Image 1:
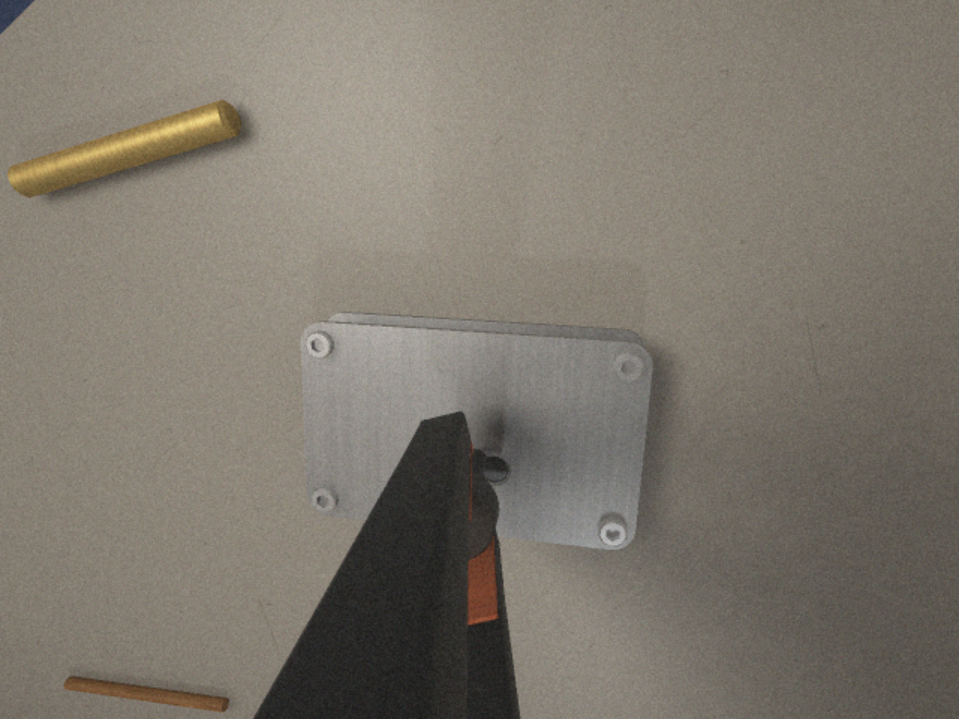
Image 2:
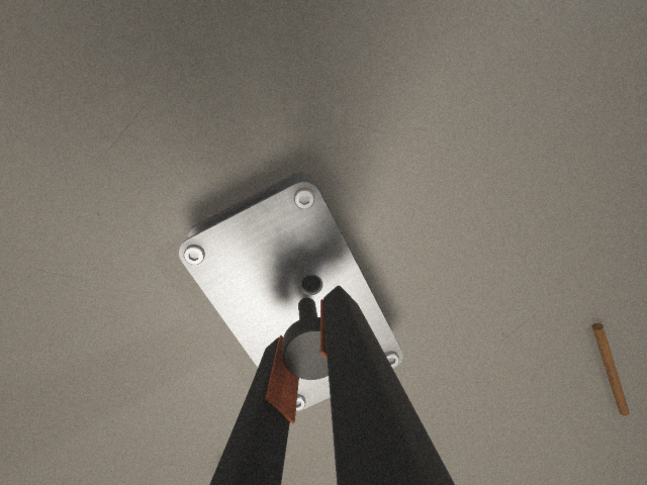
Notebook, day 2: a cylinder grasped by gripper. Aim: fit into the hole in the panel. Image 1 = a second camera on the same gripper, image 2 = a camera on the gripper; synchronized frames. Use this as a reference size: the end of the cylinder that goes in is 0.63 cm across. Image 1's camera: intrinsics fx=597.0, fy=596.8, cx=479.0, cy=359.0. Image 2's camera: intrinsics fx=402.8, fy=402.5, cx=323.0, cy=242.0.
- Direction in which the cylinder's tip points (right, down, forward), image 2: [-0.11, -0.36, 0.93]
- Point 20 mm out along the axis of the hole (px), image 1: (480, 508)
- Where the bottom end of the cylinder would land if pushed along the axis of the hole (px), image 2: (306, 298)
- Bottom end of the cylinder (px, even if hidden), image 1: (475, 459)
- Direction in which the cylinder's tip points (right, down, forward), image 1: [0.16, -0.25, 0.95]
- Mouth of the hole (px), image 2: (311, 285)
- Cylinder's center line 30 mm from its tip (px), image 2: (313, 355)
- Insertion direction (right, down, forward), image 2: [-0.09, -0.37, 0.92]
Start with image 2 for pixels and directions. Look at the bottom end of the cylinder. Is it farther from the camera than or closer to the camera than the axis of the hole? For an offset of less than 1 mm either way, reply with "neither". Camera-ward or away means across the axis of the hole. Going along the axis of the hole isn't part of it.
Farther
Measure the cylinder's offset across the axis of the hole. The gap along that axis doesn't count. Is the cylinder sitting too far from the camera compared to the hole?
Yes
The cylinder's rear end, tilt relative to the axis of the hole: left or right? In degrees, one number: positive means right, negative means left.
0.9
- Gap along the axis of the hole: 4.0 mm
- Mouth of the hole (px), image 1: (493, 470)
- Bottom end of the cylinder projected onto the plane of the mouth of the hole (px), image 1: (478, 453)
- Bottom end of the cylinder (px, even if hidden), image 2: (306, 304)
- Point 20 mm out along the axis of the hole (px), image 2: (315, 314)
